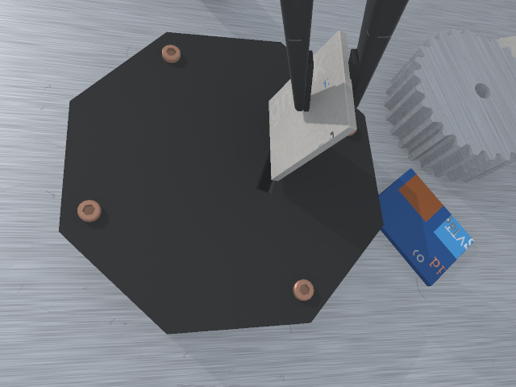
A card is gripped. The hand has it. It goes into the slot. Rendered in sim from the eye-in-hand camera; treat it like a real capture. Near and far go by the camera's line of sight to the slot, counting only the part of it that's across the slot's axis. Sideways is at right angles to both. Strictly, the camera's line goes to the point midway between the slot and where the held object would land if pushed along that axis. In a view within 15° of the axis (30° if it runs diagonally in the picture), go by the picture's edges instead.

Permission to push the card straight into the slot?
Not yet. Swing the card's upper end 13 deg left and 8 deg closer to the camera, pivoting on its bottom. Turn it 19 deg clockwise, as seen from its upper end. Move the card 2.6 mm right and 1.0 mm closer to the camera. Then push it straight in.

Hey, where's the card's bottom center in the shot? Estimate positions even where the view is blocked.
[272, 140]

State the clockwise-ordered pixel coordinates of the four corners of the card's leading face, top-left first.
[268, 101], [274, 103], [277, 181], [270, 180]

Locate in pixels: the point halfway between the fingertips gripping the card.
[325, 104]

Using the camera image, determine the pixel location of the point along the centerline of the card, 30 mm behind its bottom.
[341, 82]

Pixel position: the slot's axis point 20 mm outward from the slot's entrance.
[298, 115]

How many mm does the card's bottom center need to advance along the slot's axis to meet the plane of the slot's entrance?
2.2 mm

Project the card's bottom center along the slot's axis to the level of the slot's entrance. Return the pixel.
[271, 143]

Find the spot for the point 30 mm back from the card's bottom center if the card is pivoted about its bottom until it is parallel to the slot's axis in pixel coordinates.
[307, 76]

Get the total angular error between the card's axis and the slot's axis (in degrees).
16 deg
